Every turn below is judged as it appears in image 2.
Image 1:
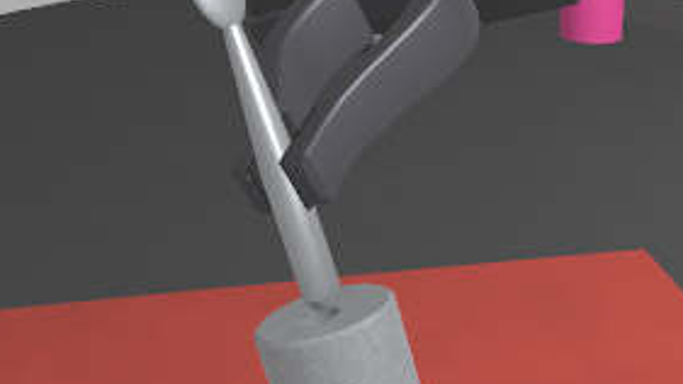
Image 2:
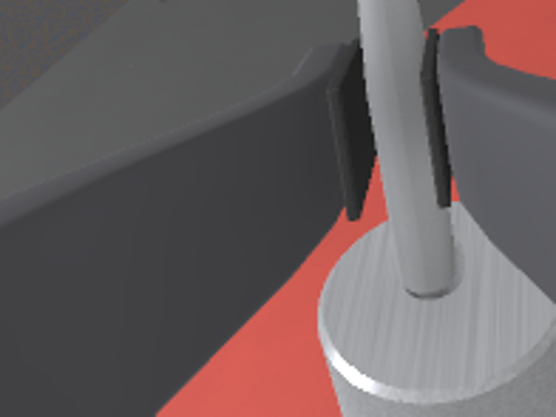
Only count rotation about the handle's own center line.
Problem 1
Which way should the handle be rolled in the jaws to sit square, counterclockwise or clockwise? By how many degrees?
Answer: 0°
